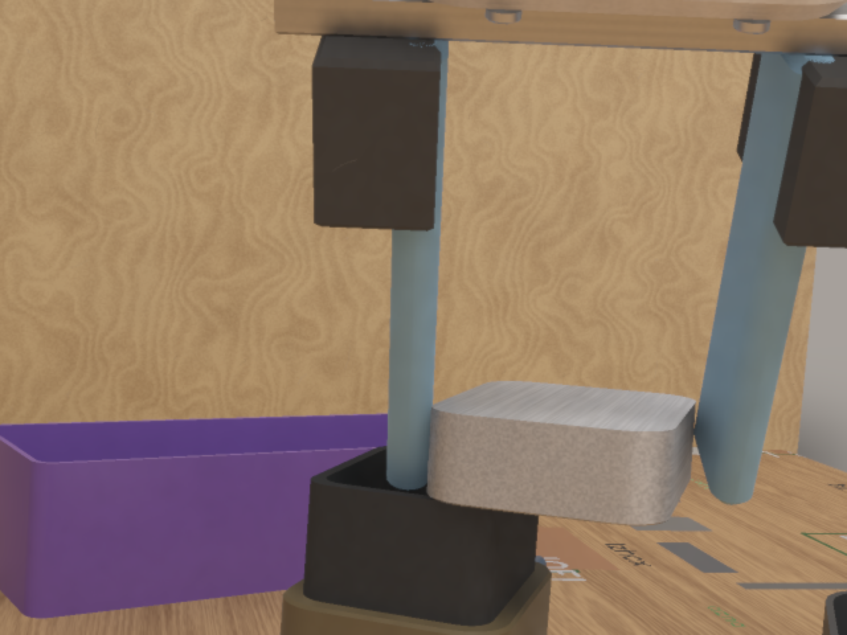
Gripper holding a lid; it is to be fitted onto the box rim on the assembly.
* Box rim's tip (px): (433, 472)
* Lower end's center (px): (565, 485)
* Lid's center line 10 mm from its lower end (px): (569, 429)
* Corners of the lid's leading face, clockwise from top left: (414, 500), (492, 451), (694, 473), (663, 531)
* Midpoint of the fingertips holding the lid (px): (564, 463)
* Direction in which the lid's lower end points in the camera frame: [-0.05, 1.00, 0.07]
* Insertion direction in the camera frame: [-0.07, 0.99, 0.07]
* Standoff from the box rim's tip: 0.7 mm
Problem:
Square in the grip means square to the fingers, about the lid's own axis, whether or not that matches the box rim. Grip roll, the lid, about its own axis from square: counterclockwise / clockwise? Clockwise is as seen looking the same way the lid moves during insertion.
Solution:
Clockwise
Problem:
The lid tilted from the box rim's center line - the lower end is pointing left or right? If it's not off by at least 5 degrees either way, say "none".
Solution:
none
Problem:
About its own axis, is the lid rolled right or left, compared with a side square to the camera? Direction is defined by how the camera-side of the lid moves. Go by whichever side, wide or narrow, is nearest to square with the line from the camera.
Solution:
Left
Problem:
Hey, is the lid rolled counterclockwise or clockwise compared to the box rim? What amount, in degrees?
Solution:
1 degree clockwise
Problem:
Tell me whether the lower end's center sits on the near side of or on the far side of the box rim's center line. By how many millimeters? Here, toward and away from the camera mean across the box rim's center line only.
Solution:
5.0 mm to the near side
